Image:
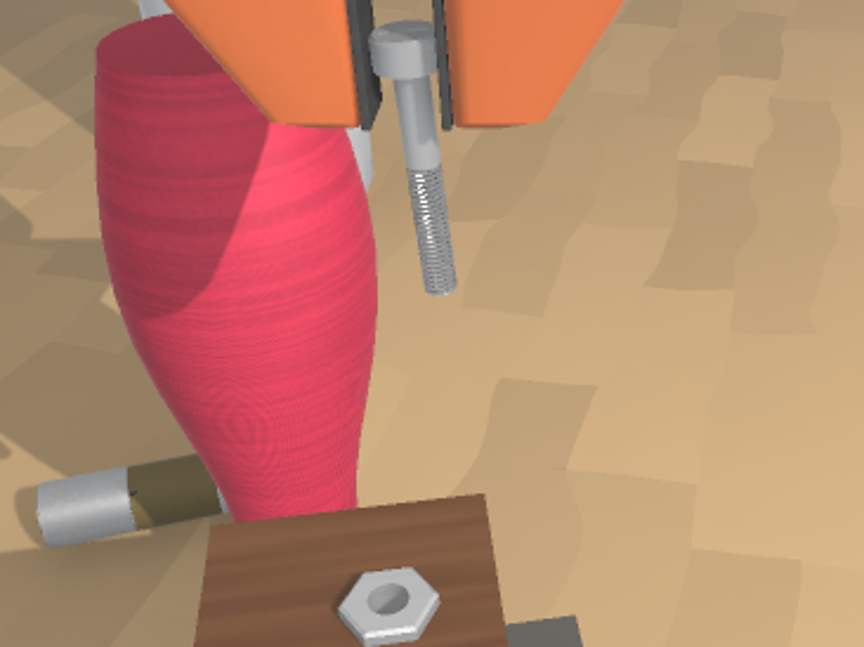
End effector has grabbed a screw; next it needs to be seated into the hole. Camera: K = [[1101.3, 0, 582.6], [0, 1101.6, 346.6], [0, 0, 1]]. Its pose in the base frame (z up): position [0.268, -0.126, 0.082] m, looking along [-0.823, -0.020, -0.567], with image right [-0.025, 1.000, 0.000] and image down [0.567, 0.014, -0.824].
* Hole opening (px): (388, 598)
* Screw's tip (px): (441, 288)
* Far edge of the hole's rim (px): (387, 583)
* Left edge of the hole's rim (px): (367, 602)
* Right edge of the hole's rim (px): (409, 595)
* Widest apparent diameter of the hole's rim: 43 px
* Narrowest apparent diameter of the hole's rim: 31 px
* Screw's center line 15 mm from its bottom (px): (418, 130)
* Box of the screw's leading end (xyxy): [424, 279, 457, 297]
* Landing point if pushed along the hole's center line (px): (466, 582)
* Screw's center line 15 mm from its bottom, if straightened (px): (427, 130)
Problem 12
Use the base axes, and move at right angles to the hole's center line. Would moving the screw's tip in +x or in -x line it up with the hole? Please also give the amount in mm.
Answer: +x, 3 mm
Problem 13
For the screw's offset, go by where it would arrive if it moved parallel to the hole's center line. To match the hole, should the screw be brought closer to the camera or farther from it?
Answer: Closer
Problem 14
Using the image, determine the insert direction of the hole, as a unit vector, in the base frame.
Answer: [0.00, 0.00, -1.00]
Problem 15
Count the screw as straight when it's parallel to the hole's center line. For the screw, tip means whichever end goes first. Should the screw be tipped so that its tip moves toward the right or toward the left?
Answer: Its tip should move toward the left.
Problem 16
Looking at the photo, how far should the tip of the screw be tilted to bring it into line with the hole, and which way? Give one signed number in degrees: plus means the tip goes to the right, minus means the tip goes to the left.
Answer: -3°
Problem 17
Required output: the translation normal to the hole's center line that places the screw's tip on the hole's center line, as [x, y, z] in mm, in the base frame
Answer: [2.6, -8.0, 0.0]
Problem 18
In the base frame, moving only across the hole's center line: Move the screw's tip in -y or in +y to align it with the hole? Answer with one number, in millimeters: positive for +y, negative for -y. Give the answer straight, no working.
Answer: -8
